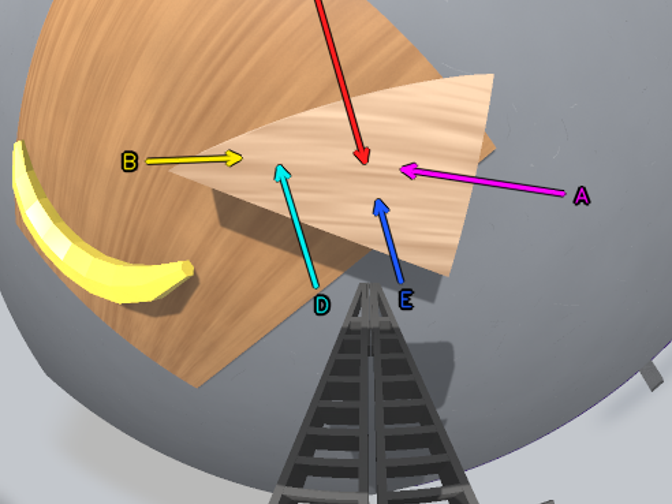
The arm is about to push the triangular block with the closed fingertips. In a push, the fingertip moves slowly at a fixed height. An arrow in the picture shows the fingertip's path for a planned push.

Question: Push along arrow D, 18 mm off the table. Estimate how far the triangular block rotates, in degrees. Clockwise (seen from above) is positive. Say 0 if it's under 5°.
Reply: 22
